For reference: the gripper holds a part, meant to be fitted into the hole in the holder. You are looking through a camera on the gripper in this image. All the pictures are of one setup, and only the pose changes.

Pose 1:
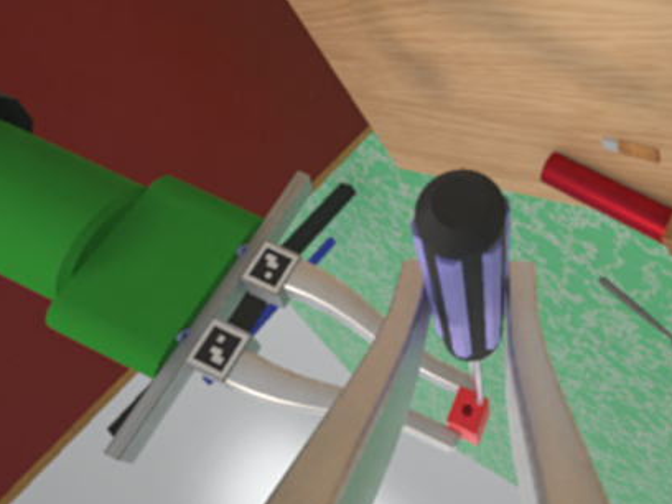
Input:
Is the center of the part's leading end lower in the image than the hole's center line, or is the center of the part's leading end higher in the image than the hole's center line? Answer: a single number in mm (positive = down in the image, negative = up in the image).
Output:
-1.9
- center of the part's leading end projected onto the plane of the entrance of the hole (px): (480, 403)

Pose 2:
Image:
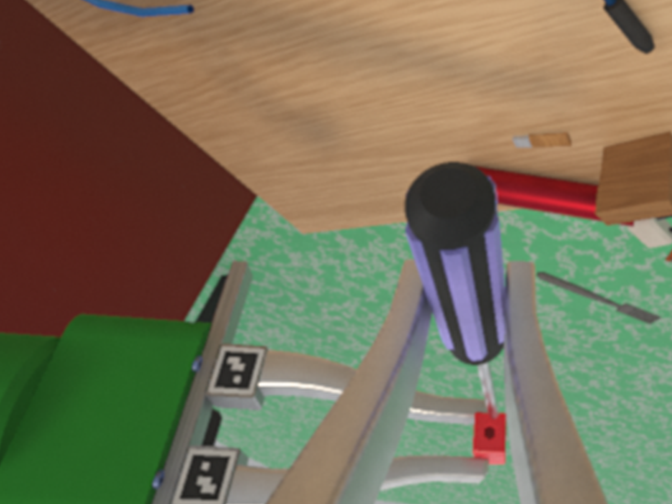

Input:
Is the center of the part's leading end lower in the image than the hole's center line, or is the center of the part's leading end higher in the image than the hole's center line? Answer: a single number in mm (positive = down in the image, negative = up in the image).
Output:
-3.9
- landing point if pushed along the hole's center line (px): (493, 419)

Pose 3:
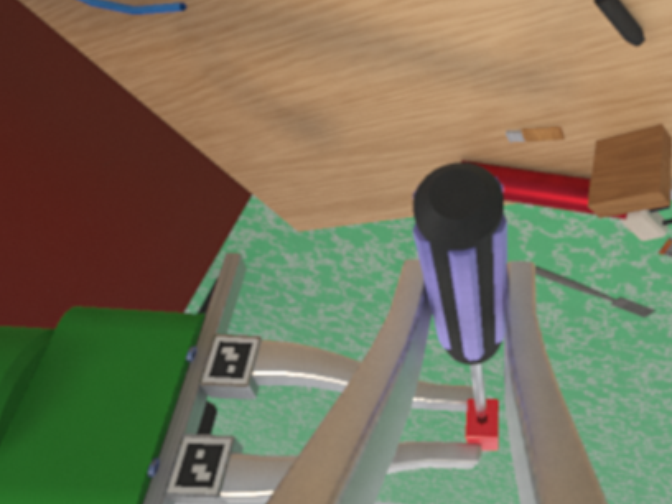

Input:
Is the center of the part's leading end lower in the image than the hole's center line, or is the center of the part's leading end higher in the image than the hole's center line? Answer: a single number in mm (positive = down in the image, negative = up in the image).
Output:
0.0
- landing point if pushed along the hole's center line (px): (482, 417)

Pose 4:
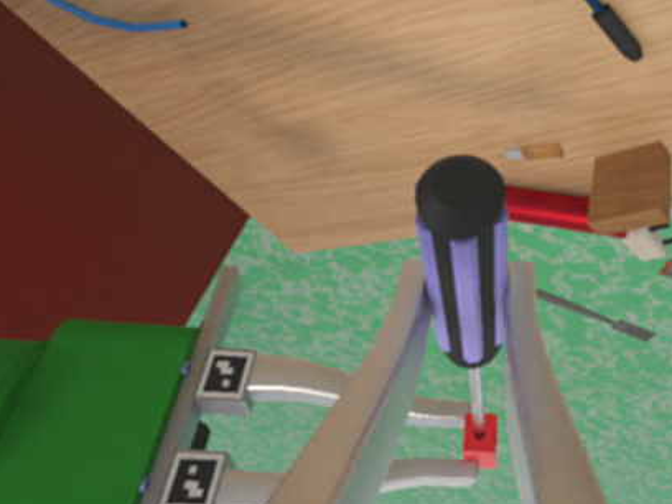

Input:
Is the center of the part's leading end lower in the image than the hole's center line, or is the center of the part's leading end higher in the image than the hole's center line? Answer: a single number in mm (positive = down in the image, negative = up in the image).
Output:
-0.1
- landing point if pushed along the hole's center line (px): (480, 432)

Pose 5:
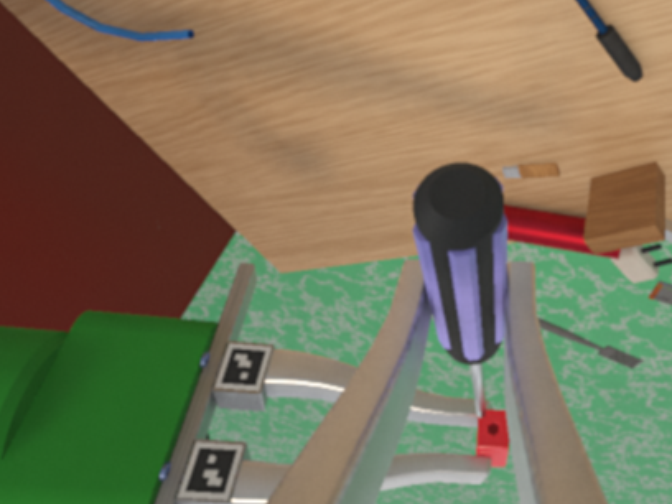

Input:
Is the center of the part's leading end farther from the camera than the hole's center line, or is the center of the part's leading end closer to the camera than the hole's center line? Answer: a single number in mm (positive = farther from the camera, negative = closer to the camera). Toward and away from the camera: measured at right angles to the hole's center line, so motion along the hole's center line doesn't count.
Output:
0.8
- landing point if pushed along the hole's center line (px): (480, 424)

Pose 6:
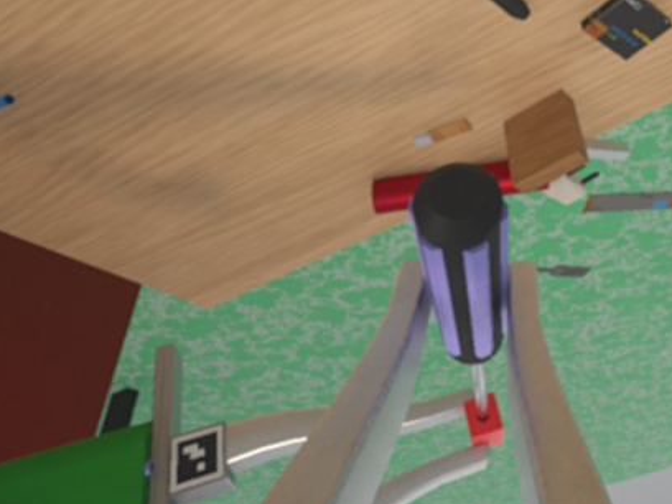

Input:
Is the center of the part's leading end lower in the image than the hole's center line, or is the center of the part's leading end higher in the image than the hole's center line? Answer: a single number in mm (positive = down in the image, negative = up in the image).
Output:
-0.1
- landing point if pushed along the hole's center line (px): (483, 414)

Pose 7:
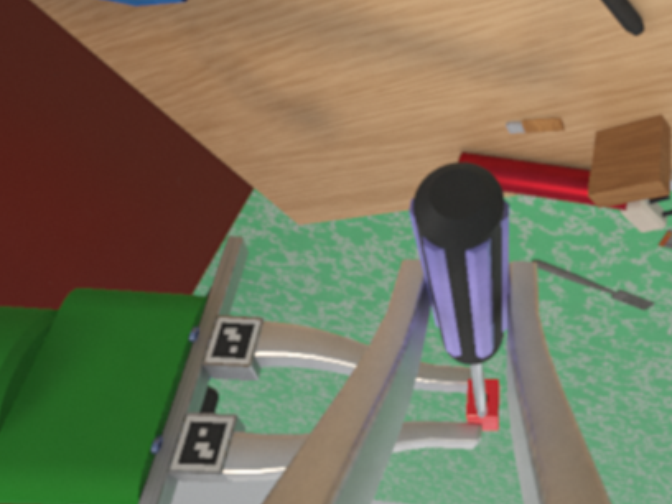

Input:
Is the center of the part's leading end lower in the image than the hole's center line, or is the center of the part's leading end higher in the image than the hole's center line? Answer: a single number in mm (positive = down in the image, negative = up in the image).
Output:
5.7
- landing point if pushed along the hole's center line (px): (482, 415)

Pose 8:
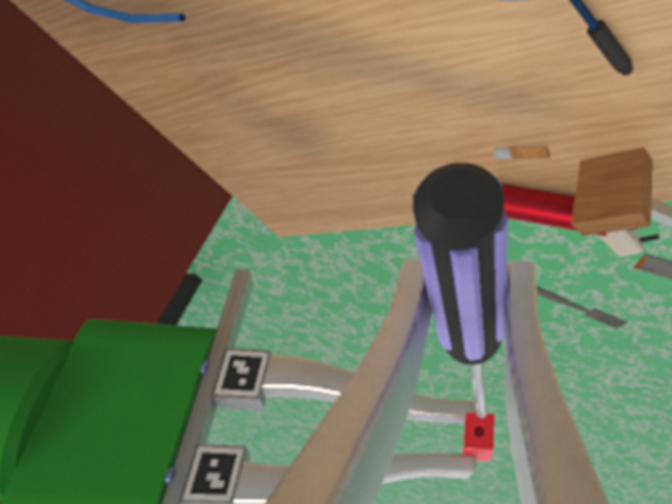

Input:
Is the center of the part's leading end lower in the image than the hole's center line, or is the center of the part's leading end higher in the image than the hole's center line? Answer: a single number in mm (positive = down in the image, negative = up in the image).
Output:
0.0
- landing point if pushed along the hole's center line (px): (479, 430)
